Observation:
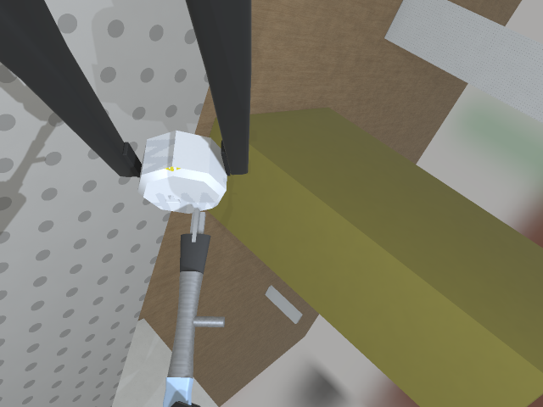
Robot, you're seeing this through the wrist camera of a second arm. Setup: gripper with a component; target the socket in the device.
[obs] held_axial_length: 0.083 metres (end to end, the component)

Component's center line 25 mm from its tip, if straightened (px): [193, 281]
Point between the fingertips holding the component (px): [189, 403]
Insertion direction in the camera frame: [-0.02, -0.88, 0.47]
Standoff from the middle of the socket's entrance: 3.1 mm
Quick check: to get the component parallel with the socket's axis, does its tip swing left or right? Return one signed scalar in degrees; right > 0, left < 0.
-1.6
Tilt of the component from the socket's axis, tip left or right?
Right
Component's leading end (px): [198, 211]
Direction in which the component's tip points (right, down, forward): [0.02, -0.90, 0.43]
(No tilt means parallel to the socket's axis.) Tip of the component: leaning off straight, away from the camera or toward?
Toward
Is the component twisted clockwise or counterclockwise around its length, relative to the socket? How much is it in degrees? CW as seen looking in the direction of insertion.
Unclear from this view: probably between 15.0° clockwise and 21.0° counterclockwise. I'd look again from closer, or from another side.
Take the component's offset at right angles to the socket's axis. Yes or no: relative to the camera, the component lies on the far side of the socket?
Yes
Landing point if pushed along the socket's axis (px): [199, 203]
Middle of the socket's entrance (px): [171, 198]
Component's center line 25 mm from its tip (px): [190, 282]
